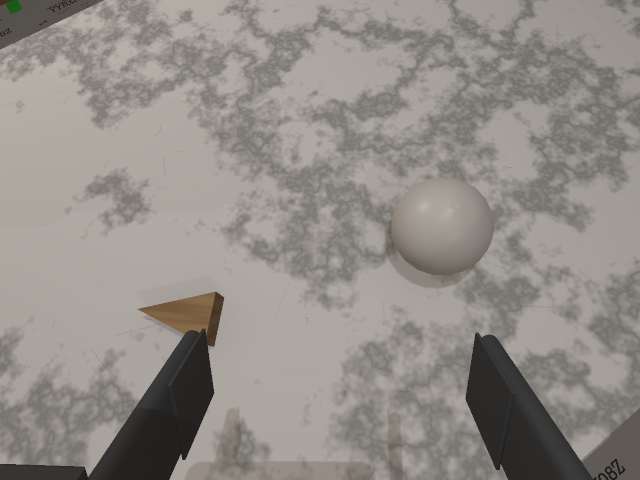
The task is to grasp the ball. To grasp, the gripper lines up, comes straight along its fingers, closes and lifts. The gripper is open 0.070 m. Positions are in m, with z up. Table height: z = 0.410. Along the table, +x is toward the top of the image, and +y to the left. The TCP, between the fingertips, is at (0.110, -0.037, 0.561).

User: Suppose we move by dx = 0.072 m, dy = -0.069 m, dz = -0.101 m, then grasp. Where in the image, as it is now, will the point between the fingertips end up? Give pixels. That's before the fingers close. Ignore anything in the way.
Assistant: (453, 238)

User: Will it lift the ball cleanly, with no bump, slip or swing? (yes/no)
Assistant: no

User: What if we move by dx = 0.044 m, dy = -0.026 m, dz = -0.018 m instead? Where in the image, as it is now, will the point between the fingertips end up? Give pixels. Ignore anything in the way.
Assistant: (408, 235)

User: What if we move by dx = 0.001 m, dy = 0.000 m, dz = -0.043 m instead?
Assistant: (337, 365)

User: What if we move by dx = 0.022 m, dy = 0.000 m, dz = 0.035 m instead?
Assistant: (336, 245)

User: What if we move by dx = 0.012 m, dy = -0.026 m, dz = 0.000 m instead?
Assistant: (431, 319)

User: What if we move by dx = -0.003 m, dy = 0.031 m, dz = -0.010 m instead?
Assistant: (234, 374)

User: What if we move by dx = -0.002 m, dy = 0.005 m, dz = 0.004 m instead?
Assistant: (319, 371)
